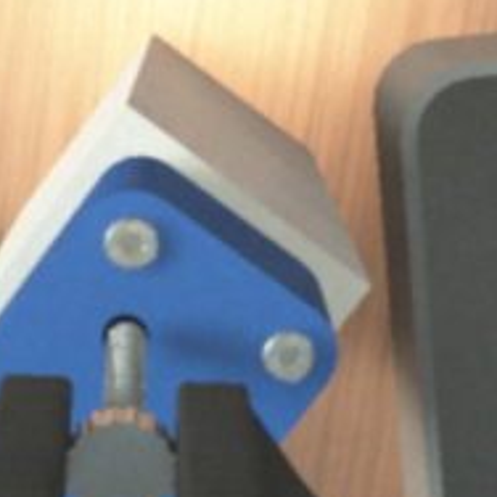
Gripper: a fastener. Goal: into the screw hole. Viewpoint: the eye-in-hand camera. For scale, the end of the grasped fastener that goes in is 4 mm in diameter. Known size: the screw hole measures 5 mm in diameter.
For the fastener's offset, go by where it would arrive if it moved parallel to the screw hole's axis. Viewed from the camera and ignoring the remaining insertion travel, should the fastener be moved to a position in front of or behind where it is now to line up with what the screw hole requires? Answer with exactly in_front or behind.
behind
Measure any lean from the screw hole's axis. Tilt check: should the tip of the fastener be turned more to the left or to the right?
right
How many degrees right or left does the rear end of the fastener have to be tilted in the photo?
2° left.
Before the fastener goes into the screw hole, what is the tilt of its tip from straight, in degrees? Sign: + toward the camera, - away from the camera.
+4°
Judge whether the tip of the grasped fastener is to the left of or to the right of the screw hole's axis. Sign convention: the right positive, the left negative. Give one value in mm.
0.2
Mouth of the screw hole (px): (125, 336)
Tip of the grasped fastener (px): (127, 339)
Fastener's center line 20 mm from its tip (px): (123, 413)
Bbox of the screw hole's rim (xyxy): [102, 314, 149, 359]
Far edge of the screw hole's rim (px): (121, 359)
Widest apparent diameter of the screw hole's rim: 47 px
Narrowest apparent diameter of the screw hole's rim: 45 px
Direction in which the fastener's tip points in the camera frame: [-0.09, -0.34, 0.94]
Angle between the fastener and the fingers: 0 deg
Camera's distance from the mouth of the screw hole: 16.9 cm
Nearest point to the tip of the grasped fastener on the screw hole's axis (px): (124, 345)
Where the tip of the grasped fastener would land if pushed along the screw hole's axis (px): (128, 330)
